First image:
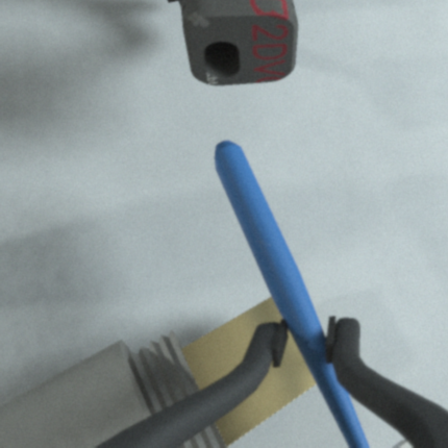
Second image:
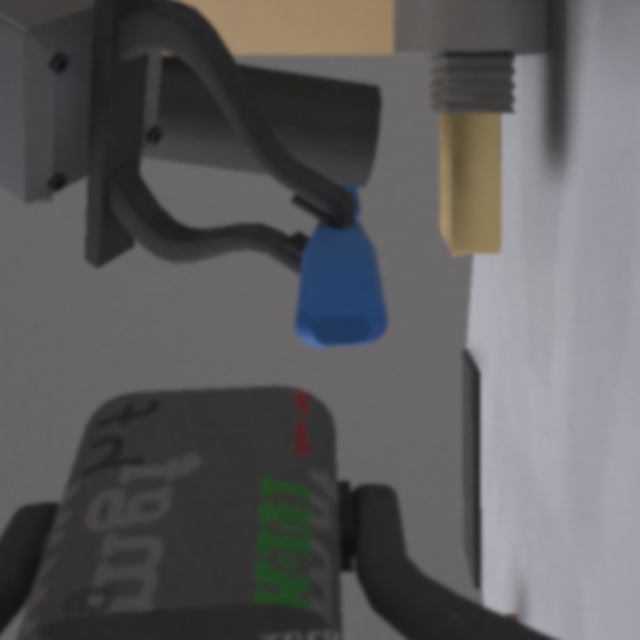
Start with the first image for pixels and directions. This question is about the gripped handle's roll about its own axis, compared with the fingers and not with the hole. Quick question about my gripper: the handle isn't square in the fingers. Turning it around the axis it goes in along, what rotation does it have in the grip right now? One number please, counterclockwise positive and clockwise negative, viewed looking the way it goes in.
-13°
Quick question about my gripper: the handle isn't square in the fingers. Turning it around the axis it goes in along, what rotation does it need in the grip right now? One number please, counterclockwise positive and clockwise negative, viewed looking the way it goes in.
13°
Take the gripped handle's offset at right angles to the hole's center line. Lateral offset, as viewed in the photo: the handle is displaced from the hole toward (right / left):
Left
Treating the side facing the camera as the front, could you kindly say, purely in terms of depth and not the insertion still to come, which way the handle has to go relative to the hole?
Toward the front
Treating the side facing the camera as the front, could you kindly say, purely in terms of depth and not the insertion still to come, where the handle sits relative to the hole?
Behind it
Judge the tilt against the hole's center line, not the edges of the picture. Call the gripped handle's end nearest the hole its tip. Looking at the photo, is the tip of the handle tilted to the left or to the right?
To the left.
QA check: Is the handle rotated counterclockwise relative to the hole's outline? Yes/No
No
